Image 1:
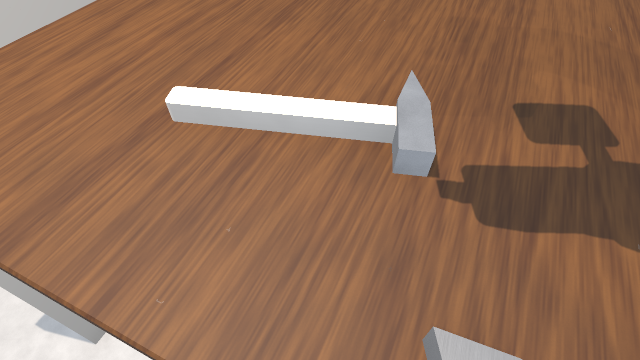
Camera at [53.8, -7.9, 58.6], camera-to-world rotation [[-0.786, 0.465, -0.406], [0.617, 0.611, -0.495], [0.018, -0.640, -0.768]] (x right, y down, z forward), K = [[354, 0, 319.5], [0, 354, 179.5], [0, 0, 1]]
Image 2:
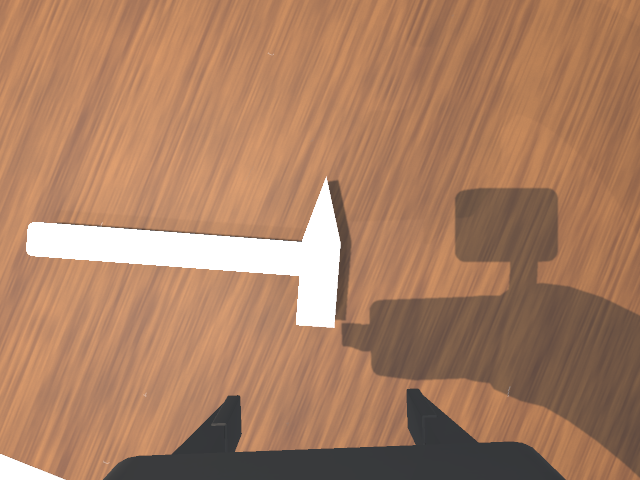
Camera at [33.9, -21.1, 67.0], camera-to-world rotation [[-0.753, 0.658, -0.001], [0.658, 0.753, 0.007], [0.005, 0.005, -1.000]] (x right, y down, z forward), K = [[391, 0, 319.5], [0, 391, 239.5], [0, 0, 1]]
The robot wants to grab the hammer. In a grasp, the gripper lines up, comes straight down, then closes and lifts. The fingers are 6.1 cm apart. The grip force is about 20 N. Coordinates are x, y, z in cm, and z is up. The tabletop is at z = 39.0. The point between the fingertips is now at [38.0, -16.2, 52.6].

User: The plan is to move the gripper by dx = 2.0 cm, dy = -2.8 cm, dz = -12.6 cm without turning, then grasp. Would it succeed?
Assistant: No

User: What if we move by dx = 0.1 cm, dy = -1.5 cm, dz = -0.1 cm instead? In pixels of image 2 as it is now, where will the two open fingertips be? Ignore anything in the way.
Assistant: [213, 383] and [377, 377]

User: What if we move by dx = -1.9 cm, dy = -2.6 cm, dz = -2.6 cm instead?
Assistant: [245, 313] and [385, 308]

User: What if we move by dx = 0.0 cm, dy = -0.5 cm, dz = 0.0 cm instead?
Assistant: [233, 404] and [398, 398]

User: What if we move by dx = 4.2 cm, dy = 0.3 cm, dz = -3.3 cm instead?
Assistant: [190, 449] and [325, 444]
